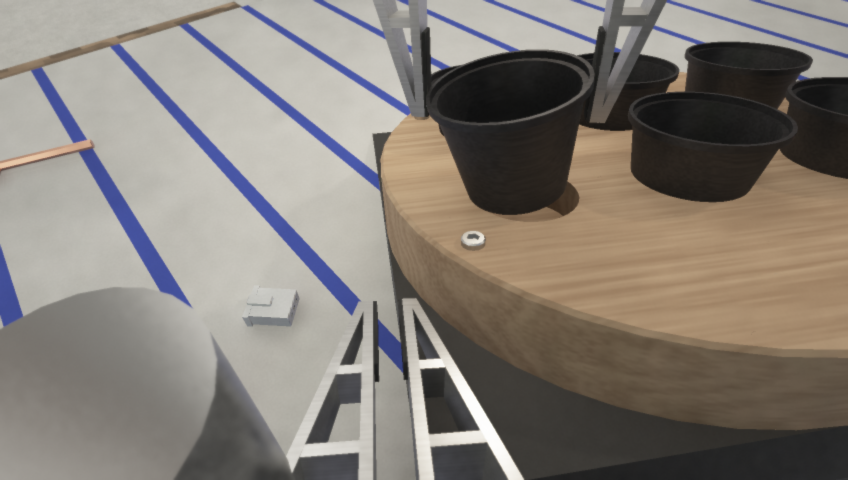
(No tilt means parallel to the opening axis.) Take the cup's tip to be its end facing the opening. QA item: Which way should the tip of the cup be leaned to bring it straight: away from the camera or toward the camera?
The tip should be leaned 7° toward the camera.
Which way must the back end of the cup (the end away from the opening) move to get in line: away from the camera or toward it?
Away from the camera
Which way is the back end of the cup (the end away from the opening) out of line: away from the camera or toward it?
Toward it
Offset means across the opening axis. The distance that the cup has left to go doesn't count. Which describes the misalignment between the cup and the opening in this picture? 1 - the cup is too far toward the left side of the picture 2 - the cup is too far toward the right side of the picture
1
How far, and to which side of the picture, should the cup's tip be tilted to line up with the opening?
8° to the left
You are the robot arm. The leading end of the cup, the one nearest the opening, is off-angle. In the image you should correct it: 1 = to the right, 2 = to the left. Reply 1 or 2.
2
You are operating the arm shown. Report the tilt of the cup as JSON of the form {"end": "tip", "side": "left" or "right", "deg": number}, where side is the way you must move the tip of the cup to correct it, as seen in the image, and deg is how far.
{"end": "tip", "side": "left", "deg": 8}
